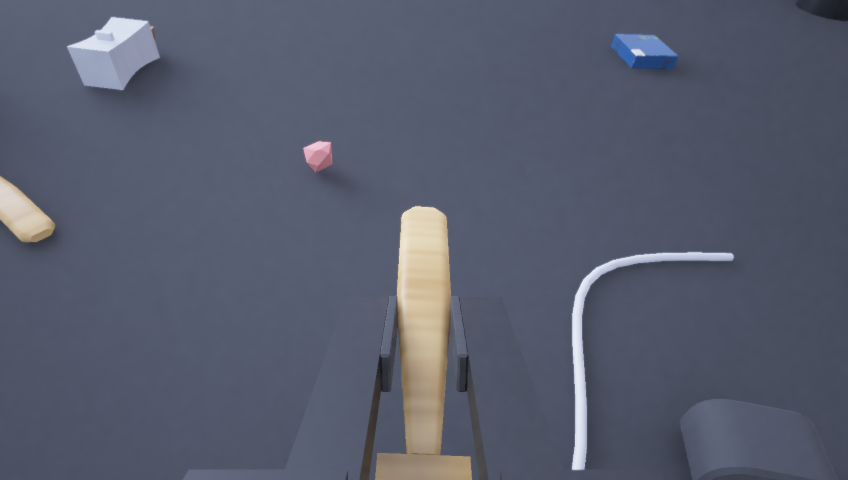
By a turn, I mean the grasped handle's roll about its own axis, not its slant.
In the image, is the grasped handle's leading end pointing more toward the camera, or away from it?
away

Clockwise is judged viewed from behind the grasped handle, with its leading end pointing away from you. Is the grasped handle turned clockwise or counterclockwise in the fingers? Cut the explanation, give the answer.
clockwise
